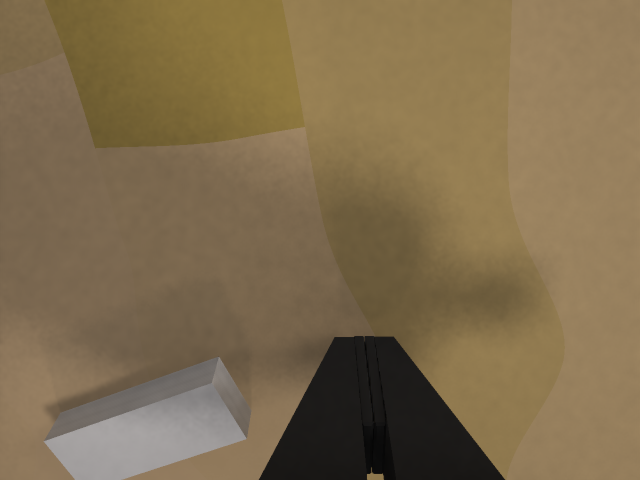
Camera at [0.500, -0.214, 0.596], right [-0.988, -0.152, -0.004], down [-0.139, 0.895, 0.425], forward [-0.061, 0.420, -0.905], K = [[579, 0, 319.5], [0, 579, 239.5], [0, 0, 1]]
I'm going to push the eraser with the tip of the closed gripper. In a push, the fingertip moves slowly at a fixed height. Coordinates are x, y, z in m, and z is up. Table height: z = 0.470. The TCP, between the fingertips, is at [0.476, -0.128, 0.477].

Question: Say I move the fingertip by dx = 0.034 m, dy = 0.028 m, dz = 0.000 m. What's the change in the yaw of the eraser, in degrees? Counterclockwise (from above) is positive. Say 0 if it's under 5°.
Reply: -17

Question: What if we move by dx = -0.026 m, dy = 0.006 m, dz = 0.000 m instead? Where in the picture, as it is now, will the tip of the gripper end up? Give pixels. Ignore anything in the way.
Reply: [459, 389]

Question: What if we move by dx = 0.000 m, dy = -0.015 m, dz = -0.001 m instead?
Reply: [375, 304]
